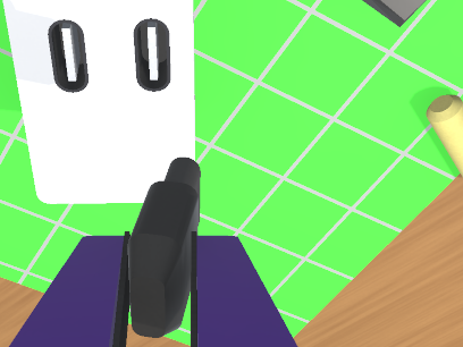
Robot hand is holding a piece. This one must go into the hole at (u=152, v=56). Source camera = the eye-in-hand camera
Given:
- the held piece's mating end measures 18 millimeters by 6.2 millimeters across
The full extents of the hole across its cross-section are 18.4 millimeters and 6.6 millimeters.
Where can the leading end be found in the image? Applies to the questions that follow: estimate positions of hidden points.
(185,193)

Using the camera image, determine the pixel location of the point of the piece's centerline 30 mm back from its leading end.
(152,294)

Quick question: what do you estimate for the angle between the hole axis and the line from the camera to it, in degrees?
32.6 deg

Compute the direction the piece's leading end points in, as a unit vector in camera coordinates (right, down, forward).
[0.18, -0.56, 0.81]

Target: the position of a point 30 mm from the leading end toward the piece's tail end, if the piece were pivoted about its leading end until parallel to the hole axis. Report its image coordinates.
(184,309)

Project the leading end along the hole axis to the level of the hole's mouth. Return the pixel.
(185,74)

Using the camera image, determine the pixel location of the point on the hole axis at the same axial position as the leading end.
(145,174)

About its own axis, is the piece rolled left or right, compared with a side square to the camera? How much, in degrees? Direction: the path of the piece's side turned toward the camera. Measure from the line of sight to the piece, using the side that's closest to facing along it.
left, 14.3 deg

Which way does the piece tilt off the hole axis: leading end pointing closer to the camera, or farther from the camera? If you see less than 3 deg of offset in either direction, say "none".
farther

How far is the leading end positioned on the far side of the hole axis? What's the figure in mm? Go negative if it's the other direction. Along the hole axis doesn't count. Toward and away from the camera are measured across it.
+5

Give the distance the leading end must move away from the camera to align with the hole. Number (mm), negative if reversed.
-5
